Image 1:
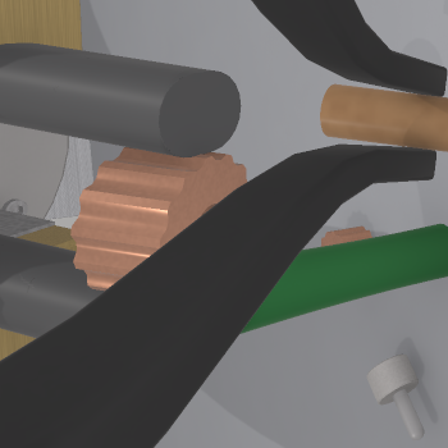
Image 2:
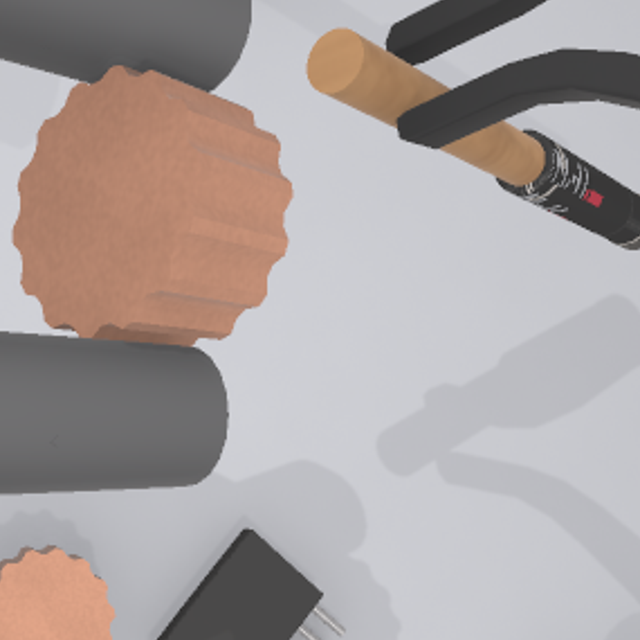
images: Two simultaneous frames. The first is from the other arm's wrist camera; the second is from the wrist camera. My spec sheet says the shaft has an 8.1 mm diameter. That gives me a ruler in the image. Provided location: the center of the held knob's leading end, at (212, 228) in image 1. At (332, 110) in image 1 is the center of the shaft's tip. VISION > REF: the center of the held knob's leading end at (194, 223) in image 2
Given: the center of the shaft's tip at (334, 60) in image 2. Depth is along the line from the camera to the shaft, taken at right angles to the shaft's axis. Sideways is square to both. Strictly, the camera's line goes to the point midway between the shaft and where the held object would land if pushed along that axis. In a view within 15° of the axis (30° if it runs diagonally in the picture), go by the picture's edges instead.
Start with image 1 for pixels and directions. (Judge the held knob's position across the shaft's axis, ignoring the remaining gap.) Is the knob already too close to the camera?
No

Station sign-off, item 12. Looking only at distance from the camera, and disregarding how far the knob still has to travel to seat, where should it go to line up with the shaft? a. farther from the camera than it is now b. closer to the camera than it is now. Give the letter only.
b

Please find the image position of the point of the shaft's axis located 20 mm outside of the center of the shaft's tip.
(208, 95)

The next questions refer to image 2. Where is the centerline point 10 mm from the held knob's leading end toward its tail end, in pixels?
(127, 206)

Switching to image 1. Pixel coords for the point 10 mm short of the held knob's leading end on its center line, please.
(155, 220)

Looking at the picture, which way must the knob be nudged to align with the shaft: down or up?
Up

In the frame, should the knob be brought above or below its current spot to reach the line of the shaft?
Above

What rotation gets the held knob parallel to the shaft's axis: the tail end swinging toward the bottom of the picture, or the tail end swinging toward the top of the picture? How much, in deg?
0°

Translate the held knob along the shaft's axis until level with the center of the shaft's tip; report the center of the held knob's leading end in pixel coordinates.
(333, 245)

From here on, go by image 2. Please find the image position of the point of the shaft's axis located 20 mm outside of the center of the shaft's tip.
(231, 6)

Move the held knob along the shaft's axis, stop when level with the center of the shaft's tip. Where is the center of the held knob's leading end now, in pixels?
(310, 252)

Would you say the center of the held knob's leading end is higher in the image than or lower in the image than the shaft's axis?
Lower

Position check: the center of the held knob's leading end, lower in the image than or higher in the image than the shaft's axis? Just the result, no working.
Lower
